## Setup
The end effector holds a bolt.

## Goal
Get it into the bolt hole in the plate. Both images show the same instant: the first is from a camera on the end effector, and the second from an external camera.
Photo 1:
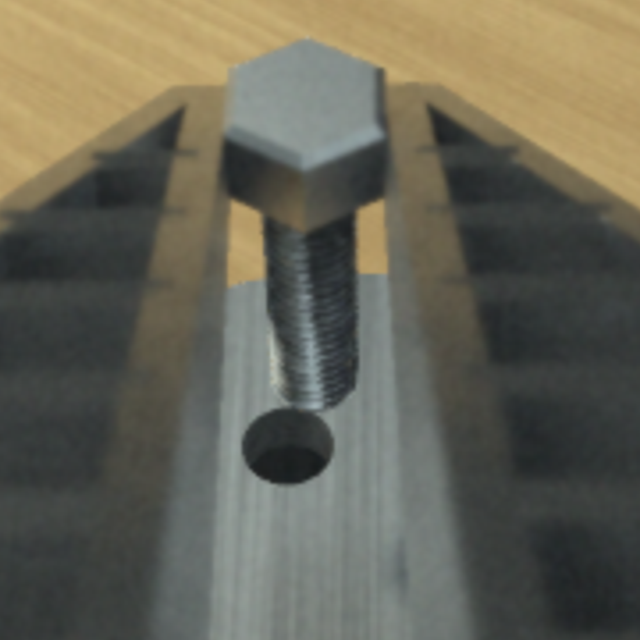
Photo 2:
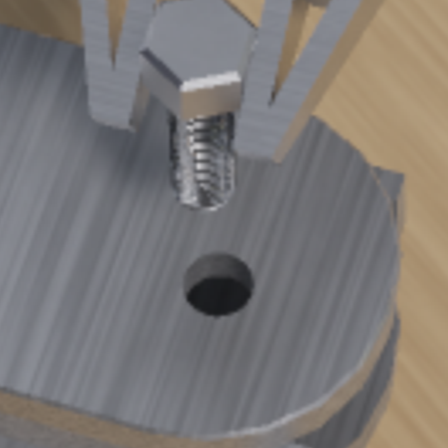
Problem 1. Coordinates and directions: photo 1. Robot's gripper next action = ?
Shift the bolt 2.0 mm left and 3.5 mm to the far side. Then push it straight in.
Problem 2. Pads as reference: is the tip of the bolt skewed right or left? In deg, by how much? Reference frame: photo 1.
1° right
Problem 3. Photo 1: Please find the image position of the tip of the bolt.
(315, 377)
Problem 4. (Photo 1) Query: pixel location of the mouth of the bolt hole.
(288, 445)
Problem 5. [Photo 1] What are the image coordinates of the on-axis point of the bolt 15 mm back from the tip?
(310, 233)
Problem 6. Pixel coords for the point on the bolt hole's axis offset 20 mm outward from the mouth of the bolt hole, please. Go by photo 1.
(281, 269)
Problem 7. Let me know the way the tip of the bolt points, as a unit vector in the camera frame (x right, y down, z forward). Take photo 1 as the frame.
[-0.01, 0.73, 0.68]
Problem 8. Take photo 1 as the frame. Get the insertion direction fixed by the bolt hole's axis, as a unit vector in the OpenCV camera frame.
[-0.01, 0.73, 0.68]
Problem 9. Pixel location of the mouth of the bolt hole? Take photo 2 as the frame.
(218, 284)
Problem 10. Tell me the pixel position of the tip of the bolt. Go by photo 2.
(203, 184)
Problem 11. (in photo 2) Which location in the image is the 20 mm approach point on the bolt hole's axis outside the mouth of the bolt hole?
(213, 184)
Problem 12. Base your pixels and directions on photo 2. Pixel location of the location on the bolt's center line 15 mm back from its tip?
(201, 105)
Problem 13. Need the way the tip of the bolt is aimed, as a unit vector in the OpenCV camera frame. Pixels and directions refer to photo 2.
[-0.02, 0.44, 0.90]
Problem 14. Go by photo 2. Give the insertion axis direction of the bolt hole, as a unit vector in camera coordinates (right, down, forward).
[-0.01, 0.44, 0.90]
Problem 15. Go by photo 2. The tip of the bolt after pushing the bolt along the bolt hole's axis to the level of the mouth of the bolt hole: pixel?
(206, 248)
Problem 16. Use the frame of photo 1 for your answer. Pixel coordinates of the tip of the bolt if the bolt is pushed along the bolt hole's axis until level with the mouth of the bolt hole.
(317, 485)
